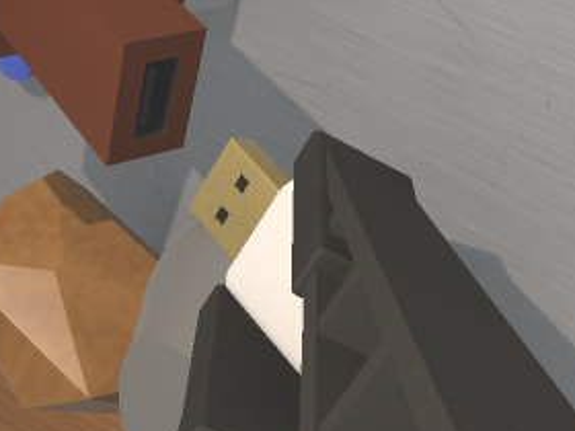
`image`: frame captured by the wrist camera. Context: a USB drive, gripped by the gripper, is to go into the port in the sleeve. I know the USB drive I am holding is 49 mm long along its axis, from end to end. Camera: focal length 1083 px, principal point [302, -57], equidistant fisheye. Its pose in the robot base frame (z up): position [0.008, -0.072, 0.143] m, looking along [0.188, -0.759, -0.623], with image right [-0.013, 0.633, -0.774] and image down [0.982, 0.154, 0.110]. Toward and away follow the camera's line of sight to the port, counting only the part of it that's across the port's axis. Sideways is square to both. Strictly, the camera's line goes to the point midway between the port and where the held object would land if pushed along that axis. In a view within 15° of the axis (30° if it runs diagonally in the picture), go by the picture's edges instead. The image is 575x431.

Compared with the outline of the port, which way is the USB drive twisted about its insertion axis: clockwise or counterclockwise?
It's twisted clockwise.
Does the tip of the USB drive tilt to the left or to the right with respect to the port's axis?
Right
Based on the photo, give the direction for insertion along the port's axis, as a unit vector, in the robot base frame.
[-0.32, -0.95, 0.00]
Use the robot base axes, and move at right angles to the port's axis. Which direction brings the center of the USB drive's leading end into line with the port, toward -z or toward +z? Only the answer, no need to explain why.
+z
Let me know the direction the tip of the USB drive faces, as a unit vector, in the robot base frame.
[-0.35, -0.94, 0.00]
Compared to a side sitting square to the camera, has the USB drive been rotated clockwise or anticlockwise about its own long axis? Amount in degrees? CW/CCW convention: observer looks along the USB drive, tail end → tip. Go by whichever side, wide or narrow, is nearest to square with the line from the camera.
29 degrees anticlockwise
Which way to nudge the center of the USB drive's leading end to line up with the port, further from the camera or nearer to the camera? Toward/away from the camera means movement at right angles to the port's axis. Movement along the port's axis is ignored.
Nearer
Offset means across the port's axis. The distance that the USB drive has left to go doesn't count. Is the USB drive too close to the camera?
No.
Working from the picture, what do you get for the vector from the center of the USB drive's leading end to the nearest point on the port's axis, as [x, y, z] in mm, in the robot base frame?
[-5.3, 1.8, 4.1]
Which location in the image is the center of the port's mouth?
[155, 98]
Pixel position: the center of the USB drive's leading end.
[220, 173]
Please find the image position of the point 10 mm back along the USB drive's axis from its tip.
[262, 221]
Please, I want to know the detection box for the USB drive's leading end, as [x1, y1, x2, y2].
[186, 136, 253, 208]
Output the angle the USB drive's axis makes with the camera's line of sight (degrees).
55
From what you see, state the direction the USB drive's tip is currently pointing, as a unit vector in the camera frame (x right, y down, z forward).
[-0.59, -0.49, 0.64]
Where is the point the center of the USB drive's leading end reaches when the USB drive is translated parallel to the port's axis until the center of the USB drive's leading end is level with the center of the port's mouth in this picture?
[175, 125]
